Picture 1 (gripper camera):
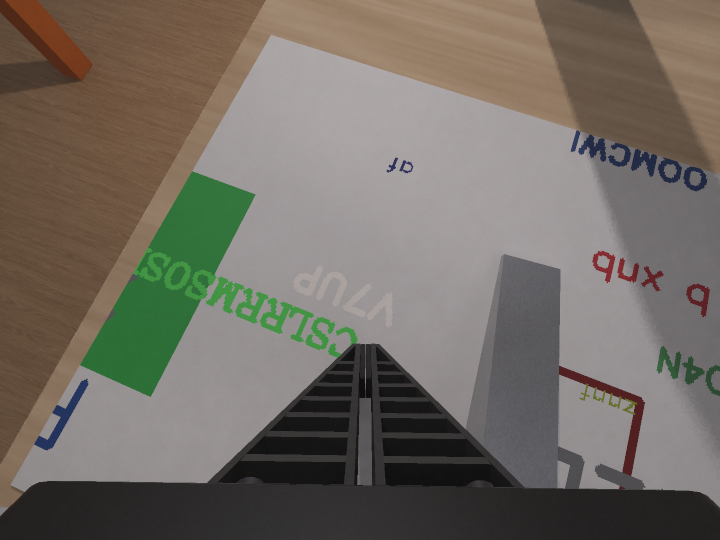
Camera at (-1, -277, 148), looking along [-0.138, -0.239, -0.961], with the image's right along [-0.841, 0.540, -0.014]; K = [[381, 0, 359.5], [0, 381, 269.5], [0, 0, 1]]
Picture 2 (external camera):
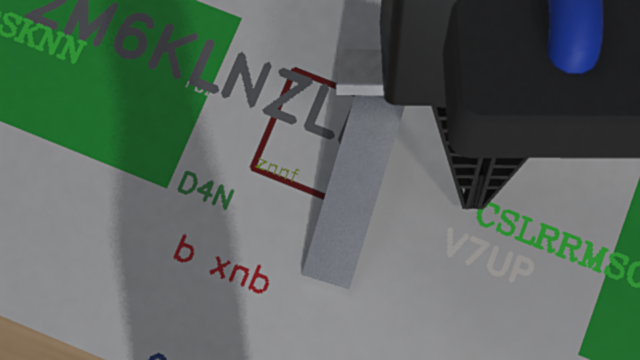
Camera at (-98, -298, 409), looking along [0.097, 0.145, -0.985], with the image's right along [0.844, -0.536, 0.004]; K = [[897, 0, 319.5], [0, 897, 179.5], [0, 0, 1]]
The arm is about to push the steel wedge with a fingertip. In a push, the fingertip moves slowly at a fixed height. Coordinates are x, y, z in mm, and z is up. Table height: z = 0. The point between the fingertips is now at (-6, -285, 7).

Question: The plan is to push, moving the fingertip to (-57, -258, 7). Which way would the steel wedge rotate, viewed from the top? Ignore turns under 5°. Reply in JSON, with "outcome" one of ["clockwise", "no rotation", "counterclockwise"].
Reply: {"outcome": "clockwise"}

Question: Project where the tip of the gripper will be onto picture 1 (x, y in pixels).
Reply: (523, 338)

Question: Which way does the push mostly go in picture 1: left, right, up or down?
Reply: right

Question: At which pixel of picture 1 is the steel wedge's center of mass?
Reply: (513, 399)

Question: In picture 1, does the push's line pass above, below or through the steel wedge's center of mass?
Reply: Above it
